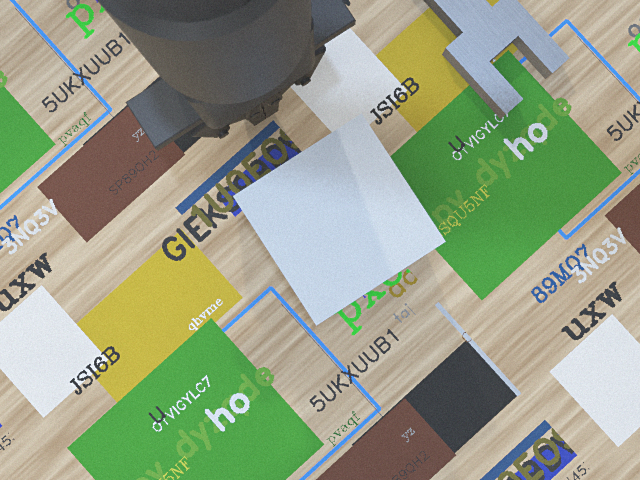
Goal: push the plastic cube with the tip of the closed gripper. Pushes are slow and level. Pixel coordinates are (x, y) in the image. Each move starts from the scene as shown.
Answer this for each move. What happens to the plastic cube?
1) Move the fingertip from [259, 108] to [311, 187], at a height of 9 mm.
It slides along with almost no turn.
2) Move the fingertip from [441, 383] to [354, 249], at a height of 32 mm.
It slides along with almost no turn.
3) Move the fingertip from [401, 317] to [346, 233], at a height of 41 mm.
It slides along with almost no turn.
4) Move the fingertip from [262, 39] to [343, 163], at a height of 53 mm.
It slides, and turns clockwise by about 10° (seen from above).
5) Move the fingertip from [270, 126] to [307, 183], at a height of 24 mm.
It slides along with almost no turn.
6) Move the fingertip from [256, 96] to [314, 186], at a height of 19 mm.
It slides along with almost no turn.
